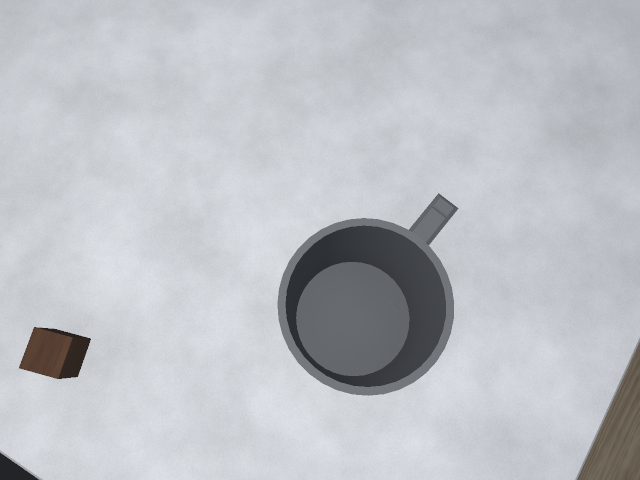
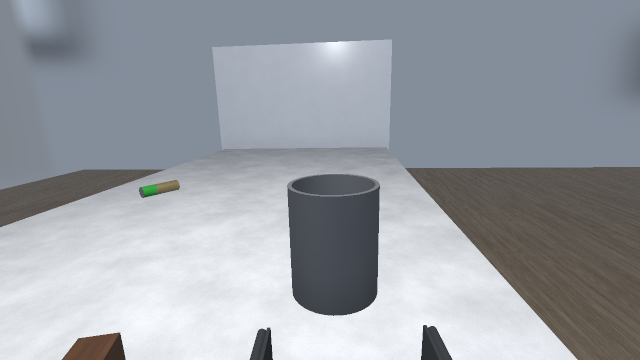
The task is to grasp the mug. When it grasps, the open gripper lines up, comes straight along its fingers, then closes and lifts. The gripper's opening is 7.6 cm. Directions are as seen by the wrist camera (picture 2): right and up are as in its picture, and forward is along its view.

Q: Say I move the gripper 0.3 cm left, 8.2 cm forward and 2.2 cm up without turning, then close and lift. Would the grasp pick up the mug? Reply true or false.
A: false

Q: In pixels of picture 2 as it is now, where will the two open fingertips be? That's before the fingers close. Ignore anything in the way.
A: [284, 261] and [382, 259]

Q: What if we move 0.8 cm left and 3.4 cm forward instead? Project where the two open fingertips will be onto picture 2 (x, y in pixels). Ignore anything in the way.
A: [267, 316] and [390, 314]

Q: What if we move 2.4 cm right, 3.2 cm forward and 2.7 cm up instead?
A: [319, 274] and [444, 272]

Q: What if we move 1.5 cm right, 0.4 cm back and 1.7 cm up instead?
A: [300, 317] and [454, 315]

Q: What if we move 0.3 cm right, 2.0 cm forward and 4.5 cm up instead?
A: [283, 249] and [416, 247]

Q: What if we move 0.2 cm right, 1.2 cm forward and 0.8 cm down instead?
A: [279, 348] and [417, 346]
